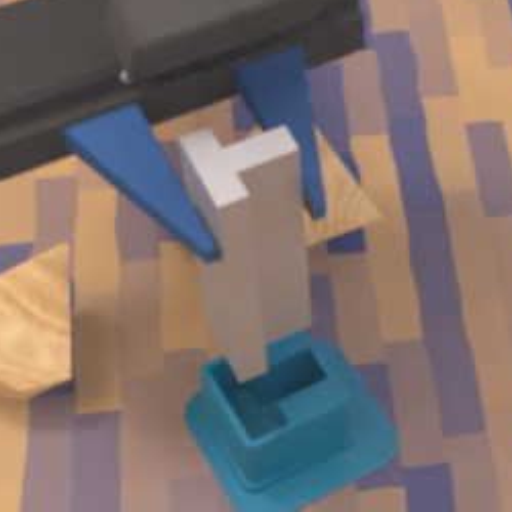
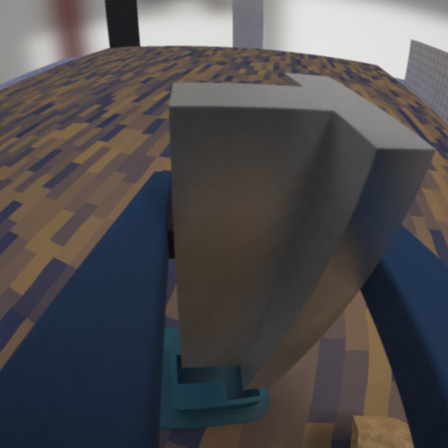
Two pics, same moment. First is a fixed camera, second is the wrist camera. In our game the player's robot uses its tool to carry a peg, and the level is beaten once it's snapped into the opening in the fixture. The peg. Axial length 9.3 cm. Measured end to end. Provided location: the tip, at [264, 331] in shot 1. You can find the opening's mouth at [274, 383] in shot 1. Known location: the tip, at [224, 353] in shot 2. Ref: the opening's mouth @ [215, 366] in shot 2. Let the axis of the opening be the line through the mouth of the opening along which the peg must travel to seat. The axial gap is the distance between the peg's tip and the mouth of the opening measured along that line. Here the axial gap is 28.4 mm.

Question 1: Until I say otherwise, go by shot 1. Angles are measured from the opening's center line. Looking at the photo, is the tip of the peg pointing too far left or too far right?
It's pointing too far right.
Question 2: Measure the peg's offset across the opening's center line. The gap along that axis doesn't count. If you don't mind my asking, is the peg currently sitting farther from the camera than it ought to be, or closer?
farther
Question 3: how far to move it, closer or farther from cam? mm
closer, 2 mm
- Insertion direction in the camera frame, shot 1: [-0.09, 0.73, 0.67]
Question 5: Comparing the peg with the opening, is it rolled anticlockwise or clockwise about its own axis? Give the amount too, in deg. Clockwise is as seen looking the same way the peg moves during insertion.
Clockwise, 3.1°
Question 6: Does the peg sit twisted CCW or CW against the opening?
It sits twisted 3.1° CW.
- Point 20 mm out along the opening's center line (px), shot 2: [217, 354]
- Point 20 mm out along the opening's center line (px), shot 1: [272, 349]
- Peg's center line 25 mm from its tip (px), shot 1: [259, 287]
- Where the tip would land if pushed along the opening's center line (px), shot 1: [266, 380]
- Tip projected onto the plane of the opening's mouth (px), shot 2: [220, 371]
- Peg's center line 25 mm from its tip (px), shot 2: [232, 326]
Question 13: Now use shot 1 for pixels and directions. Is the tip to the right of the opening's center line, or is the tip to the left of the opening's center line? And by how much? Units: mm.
Left, 3 mm
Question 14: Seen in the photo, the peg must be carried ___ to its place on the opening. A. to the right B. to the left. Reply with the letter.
A
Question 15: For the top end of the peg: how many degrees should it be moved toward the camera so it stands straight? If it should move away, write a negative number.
-1.8°
